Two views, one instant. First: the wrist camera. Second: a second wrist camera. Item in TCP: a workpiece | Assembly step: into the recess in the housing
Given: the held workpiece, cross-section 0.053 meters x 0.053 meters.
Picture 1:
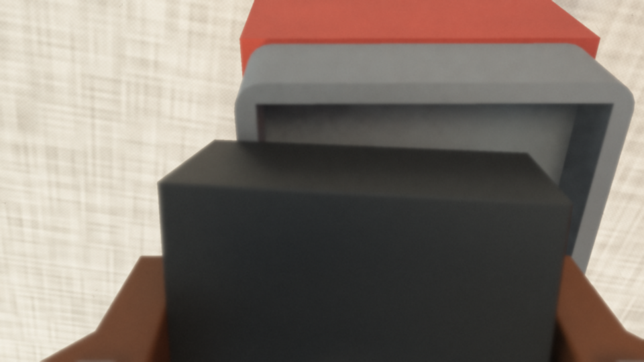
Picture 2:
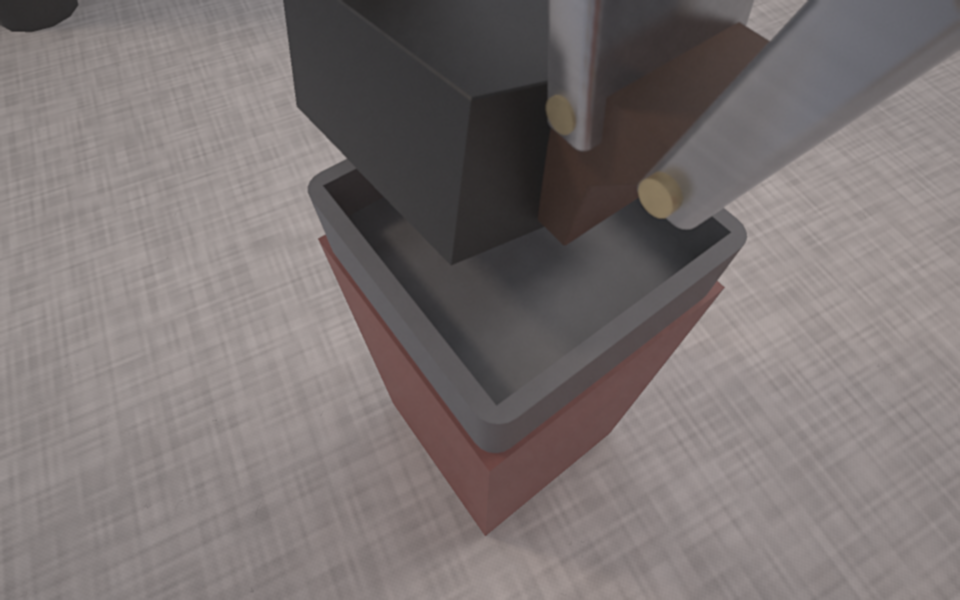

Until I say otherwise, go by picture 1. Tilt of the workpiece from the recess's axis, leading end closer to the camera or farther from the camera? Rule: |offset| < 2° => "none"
Farther
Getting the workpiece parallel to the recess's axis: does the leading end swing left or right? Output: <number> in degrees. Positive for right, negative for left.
-4
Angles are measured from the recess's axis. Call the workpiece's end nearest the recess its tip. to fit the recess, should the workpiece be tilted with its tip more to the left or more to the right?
left
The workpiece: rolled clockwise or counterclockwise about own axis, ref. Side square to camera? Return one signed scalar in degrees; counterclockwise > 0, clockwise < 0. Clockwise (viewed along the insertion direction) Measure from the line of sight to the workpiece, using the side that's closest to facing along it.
4
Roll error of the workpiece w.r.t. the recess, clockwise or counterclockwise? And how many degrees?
0°
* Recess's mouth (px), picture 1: (419, 246)
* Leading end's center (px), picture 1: (361, 286)
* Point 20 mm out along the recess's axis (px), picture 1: (436, 319)
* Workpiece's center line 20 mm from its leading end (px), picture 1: (353, 346)
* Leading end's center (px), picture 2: (481, 143)
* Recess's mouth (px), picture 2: (522, 208)
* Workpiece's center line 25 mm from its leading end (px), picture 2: (501, 7)
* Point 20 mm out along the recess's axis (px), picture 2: (530, 135)
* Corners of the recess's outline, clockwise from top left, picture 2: (322, 185), (540, 73), (731, 232), (496, 405)
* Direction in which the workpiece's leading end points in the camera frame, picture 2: [-0.14, 0.68, 0.72]
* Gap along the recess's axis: 9.8 mm
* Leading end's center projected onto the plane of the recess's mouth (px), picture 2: (481, 177)
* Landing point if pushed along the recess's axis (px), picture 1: (358, 253)
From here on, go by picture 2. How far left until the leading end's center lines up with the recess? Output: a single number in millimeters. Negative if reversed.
-9.0
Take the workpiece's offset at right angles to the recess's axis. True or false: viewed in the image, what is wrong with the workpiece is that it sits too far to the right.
False
